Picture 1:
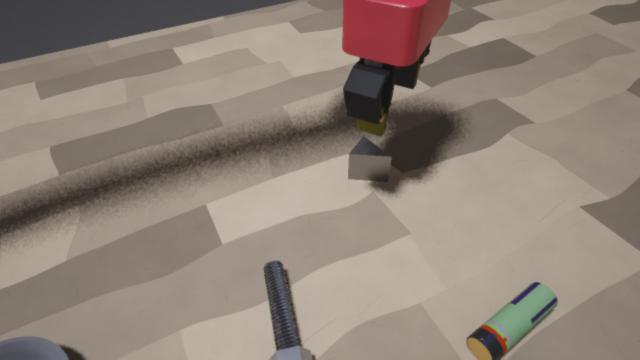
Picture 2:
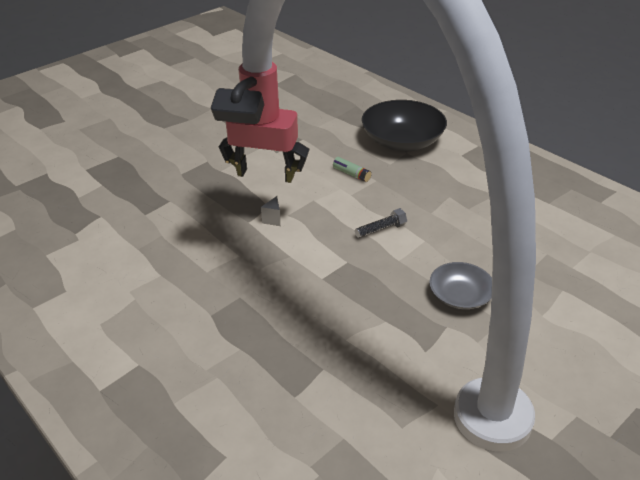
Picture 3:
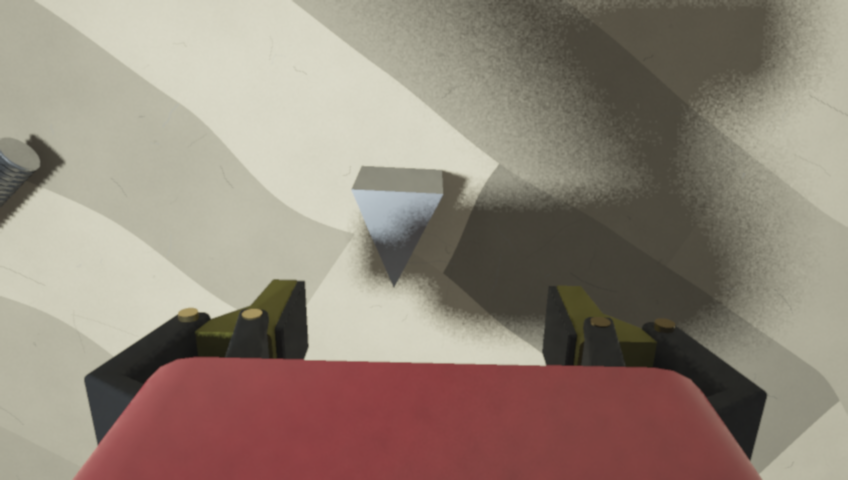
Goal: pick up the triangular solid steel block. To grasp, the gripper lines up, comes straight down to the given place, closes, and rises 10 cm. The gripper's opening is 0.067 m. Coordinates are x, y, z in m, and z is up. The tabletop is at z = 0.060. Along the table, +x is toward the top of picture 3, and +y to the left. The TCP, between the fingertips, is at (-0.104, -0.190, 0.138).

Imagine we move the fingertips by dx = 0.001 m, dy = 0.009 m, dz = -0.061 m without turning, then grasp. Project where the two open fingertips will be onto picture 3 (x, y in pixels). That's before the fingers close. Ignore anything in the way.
(315, 234) and (494, 238)

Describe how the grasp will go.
It's held firmly, and lifts cleanly.
